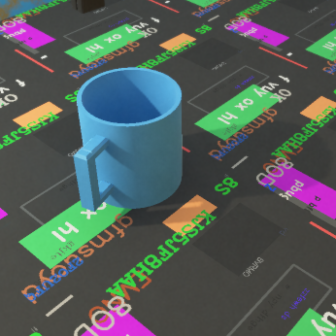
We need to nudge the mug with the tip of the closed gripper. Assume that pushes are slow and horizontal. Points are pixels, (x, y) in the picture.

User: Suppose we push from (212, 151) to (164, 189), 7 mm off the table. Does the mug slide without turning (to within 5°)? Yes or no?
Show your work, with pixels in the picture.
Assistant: In the picture, it goes mostly left.
The center of mass is at (129, 147). Projected to the push's height, it's at (131, 173).
The push's line passes below the center of mass.
Pushing left, below the center of mass, turns it clockwise.
Answer: No
